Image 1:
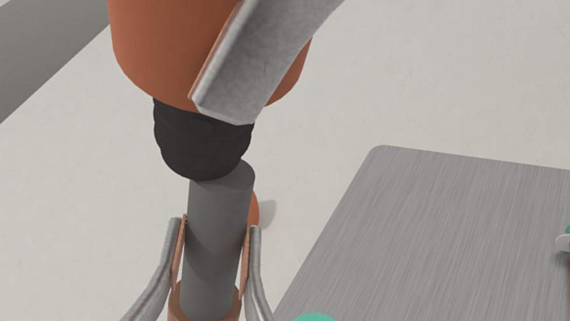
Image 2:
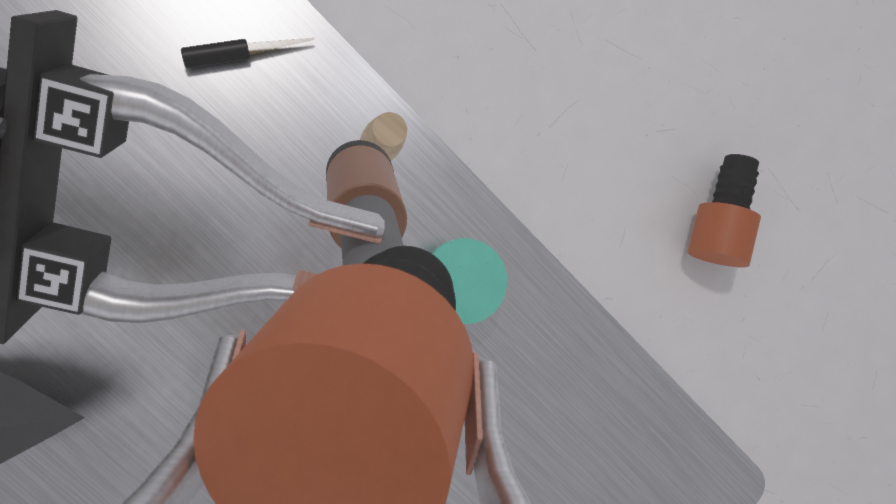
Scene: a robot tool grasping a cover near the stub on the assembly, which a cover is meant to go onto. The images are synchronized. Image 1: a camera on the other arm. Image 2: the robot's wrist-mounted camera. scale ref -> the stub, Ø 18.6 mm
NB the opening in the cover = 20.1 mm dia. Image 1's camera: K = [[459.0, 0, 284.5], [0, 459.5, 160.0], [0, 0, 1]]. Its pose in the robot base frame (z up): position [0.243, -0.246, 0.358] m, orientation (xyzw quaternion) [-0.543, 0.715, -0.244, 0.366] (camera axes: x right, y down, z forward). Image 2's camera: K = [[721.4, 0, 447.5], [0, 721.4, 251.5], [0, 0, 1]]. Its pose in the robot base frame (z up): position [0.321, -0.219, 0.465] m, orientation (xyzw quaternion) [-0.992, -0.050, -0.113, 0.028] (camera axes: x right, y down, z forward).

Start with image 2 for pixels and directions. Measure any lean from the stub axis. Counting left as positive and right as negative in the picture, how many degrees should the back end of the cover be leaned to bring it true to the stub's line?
-16°
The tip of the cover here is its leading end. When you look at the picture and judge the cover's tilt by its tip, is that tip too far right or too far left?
The tip is too far right.
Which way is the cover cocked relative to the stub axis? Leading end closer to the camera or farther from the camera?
farther
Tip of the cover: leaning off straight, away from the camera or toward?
Away
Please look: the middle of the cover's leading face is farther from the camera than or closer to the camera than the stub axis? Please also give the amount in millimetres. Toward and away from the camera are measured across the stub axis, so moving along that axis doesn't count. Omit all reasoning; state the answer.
4 mm closer
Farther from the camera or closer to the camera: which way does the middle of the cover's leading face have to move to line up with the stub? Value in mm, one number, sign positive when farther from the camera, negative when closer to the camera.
4
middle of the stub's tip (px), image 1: x=223, y=172
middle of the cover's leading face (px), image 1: x=202, y=147
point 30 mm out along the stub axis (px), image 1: x=236, y=78
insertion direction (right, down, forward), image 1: [-0.18, 0.80, 0.57]
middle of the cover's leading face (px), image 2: x=408, y=289
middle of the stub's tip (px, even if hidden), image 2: x=381, y=301
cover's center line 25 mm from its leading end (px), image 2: x=386, y=331
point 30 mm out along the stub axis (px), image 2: x=392, y=363
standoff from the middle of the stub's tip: 5 mm
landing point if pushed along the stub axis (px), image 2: x=406, y=281
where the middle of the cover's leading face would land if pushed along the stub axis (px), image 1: x=200, y=160
